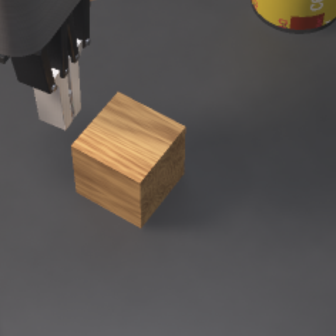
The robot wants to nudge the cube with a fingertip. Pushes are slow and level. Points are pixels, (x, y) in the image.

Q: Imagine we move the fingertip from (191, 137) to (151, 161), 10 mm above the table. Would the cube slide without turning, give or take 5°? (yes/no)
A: yes
